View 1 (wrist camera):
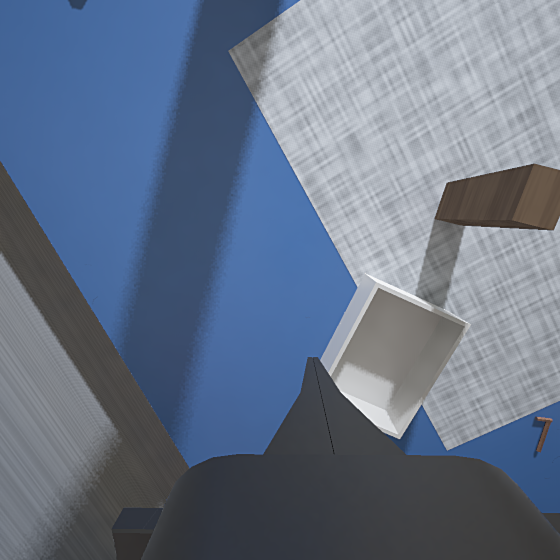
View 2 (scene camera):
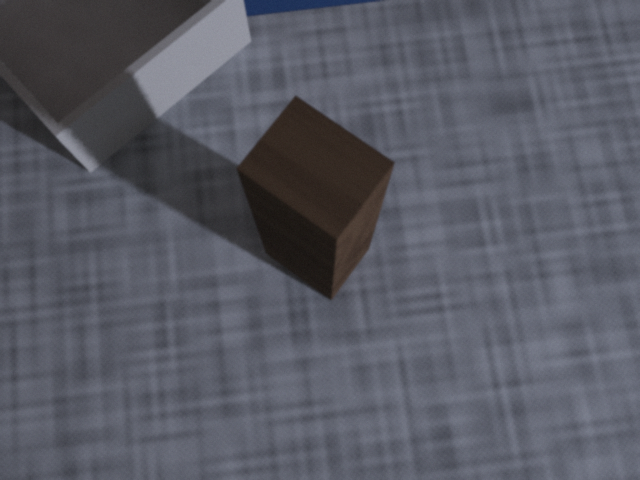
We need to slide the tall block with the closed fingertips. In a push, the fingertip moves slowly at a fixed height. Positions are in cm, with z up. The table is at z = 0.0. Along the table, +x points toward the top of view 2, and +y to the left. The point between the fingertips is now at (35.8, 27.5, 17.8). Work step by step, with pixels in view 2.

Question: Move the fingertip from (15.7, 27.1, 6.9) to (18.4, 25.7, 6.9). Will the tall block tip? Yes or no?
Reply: Center of mass: (316, 217)
Path: (272, 289) to (313, 211)
The push is 6.9 cm up, and the edge of the base is 1.5 cm past the center of mass.
Tipping takes table friction over about 0.2, and most tables have more.
Answer: Yes
